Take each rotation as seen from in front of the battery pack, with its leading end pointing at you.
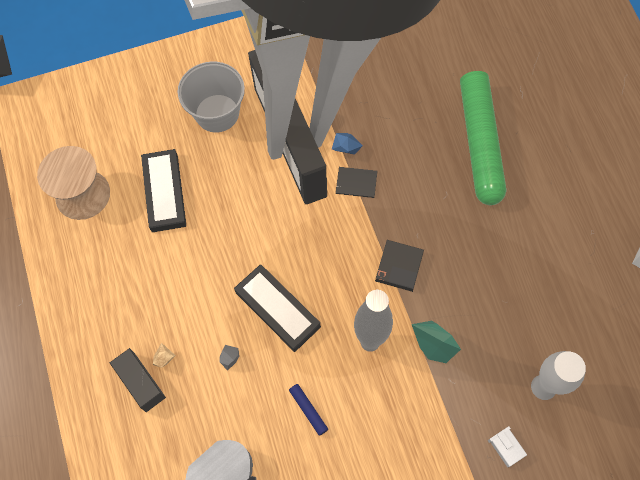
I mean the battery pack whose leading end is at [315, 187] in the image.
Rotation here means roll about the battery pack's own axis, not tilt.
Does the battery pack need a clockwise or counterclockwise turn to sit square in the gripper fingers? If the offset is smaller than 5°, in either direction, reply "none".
clockwise
